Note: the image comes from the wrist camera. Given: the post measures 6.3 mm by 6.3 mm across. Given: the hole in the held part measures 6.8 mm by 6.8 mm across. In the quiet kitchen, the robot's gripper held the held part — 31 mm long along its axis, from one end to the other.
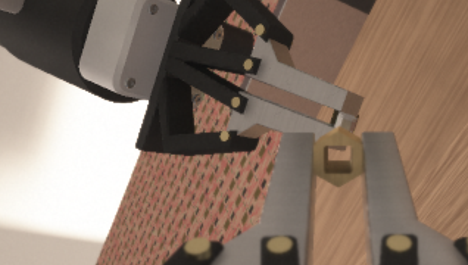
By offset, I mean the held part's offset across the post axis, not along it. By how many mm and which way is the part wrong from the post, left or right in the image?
2.2 mm left
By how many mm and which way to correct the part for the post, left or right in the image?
2.2 mm right
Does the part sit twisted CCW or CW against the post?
It sits twisted 19° CCW.
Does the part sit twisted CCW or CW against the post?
It sits twisted 19° CCW.
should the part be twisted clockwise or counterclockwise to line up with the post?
clockwise
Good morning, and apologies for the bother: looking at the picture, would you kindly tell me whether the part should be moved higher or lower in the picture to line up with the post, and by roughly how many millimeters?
Higher, by 6.2 mm
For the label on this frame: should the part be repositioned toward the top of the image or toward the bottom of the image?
Top
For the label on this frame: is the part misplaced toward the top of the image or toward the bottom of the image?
Bottom
